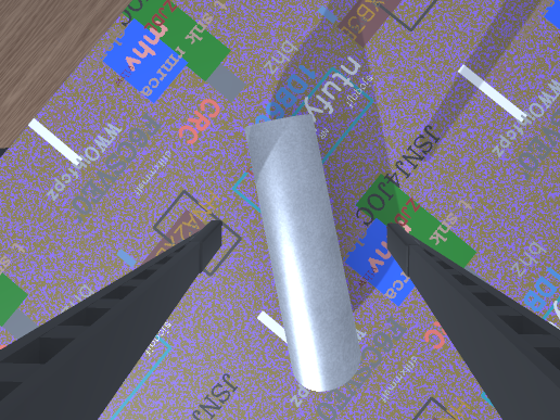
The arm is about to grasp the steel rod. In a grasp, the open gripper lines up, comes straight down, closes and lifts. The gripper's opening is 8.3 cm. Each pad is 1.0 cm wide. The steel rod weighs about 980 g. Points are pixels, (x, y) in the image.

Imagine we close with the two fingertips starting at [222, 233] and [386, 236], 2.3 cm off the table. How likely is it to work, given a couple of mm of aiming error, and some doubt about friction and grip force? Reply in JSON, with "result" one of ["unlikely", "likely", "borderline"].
{"result": "borderline"}
